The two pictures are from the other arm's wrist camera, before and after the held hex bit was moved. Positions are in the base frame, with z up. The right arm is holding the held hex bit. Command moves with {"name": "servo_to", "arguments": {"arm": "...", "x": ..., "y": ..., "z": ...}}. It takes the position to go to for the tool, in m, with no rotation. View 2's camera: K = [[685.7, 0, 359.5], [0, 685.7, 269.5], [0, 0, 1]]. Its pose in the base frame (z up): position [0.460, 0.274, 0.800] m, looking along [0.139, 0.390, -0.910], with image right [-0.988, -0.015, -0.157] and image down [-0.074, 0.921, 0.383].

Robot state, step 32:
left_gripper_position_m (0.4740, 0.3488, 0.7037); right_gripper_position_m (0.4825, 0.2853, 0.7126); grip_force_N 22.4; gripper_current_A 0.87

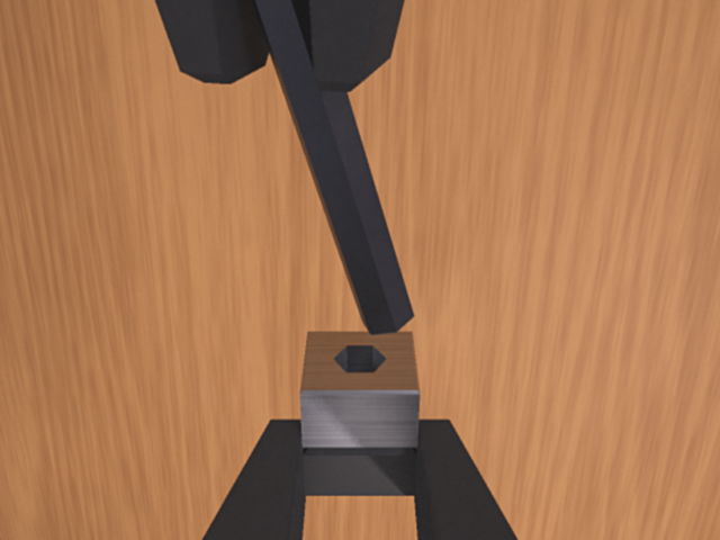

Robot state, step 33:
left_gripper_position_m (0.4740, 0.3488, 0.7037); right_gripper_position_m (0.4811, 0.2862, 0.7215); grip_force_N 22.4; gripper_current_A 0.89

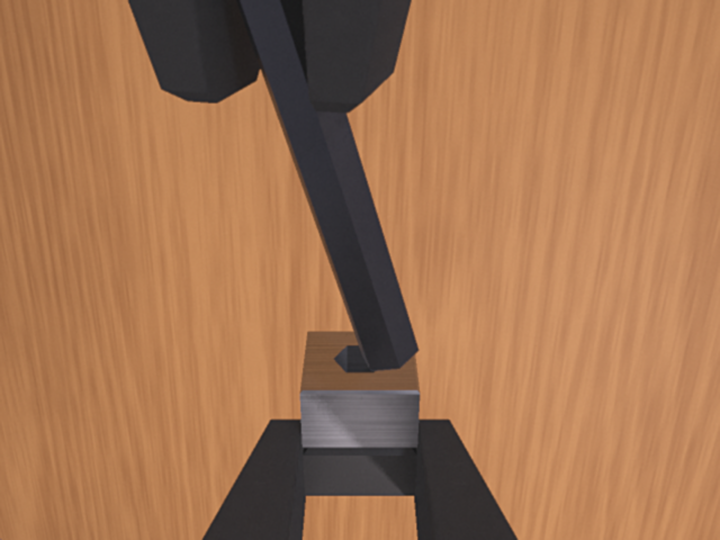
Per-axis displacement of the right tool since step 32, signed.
(-0.0014, 0.0009, 0.0089)
